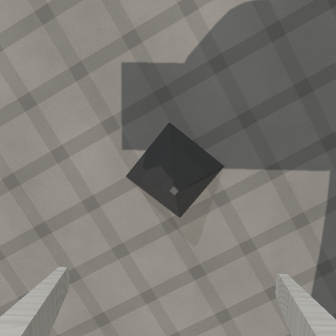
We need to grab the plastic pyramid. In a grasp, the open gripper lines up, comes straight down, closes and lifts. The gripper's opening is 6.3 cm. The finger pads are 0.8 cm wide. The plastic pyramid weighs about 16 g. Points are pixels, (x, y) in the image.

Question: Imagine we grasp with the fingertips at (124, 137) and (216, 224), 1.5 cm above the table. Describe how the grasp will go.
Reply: It's held firmly, and lifts cleanly.
